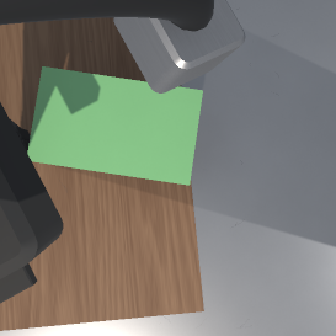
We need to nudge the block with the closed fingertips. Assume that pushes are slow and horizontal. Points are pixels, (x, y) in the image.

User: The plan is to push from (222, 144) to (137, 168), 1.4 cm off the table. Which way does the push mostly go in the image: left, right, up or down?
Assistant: left

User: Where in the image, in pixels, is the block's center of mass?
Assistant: (118, 130)

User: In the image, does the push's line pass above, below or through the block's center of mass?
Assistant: Below it

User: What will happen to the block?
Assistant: It slides, and turns clockwise by about 15° (seen from above).
